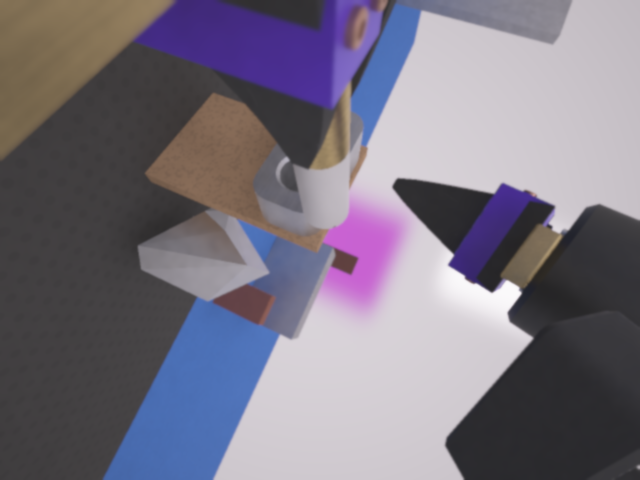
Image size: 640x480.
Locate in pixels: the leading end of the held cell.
[325, 209]
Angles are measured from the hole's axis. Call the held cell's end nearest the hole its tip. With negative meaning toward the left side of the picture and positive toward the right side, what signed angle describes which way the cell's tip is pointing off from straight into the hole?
+3.5°
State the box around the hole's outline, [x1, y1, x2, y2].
[279, 155, 321, 189]
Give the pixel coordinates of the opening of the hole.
[300, 172]
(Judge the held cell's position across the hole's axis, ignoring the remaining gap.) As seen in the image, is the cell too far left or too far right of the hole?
Too far right
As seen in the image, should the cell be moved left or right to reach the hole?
Left
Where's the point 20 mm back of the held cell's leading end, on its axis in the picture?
[322, 179]
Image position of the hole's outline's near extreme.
[300, 189]
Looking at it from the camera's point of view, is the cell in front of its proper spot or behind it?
front
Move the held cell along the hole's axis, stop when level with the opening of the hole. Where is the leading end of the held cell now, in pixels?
[325, 223]
